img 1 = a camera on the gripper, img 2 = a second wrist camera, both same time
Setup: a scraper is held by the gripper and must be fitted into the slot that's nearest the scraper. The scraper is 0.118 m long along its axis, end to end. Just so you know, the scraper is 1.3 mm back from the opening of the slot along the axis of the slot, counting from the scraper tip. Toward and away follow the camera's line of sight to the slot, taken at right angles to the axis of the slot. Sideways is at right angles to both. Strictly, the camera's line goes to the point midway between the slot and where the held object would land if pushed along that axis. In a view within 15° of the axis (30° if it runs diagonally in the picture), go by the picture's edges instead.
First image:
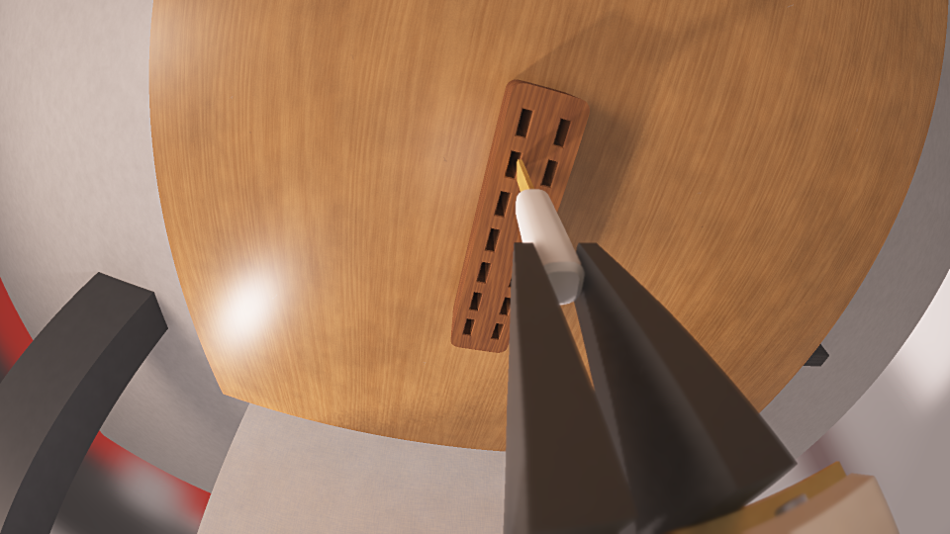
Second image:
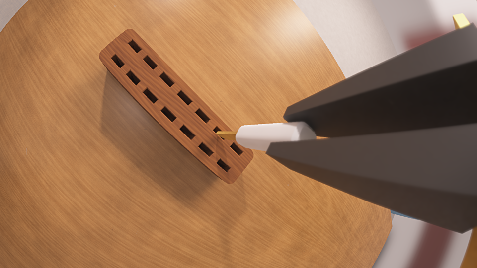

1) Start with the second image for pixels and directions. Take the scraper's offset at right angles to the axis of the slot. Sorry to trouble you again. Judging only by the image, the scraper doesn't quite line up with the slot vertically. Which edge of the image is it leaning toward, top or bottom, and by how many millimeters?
Bottom, 2.1 mm
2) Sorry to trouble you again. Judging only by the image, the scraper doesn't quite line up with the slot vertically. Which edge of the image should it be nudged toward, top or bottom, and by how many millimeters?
Top, 2.1 mm
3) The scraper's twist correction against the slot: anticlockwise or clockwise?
The twist correction is clockwise.
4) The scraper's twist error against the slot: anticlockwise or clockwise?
The twist error is anticlockwise.
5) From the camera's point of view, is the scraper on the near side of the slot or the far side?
The near side.
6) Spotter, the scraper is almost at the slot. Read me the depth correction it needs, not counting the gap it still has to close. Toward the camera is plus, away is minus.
-1.6 mm
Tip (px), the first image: (517, 166)
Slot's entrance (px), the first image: (513, 165)
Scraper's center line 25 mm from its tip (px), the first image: (523, 180)
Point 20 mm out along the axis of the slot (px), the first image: (517, 175)
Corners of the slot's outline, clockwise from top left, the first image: (511, 150), (521, 153), (514, 178), (505, 176)
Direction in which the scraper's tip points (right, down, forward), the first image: [0.00, -0.55, 0.84]
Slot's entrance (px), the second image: (220, 133)
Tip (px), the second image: (219, 135)
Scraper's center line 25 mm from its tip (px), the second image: (228, 135)
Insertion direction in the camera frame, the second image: [-0.43, -0.01, 0.90]
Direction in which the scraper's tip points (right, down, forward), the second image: [-0.43, -0.01, 0.90]
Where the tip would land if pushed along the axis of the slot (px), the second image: (218, 135)
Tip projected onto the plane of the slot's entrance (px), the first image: (517, 165)
